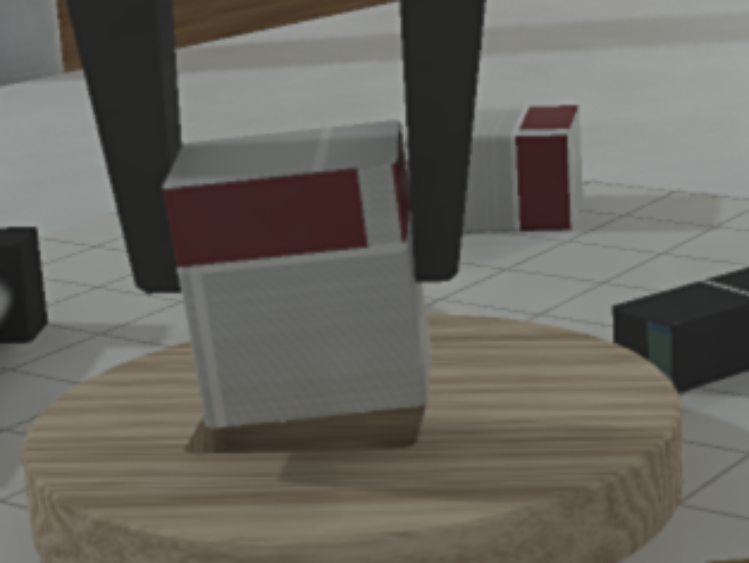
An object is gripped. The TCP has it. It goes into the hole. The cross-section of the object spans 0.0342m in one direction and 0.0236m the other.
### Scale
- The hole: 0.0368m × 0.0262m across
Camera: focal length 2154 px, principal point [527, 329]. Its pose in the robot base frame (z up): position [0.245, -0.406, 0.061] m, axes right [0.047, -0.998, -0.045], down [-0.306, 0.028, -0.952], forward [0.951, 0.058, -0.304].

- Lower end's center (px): [321, 387]
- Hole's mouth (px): [309, 422]
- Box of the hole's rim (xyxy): [181, 392, 429, 454]
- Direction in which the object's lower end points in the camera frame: [0.11, 0.93, 0.36]
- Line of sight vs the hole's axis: 70°
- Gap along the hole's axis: 9.5 mm
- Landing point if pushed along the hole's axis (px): [325, 444]

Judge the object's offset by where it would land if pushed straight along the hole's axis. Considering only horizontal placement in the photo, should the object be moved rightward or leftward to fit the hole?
It should be moved leftward.

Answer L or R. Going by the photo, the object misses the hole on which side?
R

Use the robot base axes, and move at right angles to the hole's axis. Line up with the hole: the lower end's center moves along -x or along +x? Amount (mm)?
10.2 mm +x

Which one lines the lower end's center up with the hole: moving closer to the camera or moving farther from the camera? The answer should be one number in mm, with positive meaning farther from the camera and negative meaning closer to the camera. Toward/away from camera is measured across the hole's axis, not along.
10.8

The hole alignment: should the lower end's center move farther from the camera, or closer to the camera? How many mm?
10.8 mm farther

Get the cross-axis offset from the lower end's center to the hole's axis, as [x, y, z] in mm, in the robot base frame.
[10.2, 4.0, 0.0]

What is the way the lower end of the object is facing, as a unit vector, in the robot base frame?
[0.07, -0.06, -1.00]

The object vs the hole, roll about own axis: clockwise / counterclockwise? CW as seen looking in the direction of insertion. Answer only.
Counterclockwise

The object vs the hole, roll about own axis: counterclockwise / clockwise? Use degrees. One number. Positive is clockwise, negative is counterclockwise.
-3

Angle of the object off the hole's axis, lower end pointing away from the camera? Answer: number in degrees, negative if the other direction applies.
3

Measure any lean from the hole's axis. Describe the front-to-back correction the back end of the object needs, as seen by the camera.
Leaning away from the camera

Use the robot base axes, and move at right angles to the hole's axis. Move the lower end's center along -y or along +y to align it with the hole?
+y

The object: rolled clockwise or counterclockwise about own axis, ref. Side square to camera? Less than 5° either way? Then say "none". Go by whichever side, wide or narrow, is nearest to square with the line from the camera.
Clockwise
